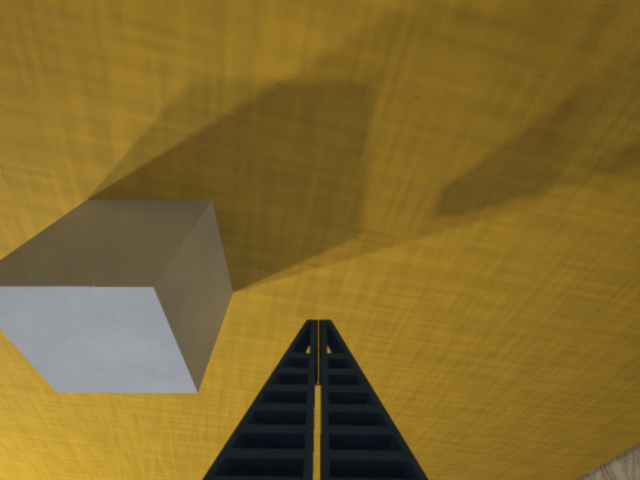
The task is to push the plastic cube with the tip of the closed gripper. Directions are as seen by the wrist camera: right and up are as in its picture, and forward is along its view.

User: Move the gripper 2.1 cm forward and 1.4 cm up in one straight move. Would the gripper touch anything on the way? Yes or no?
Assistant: No
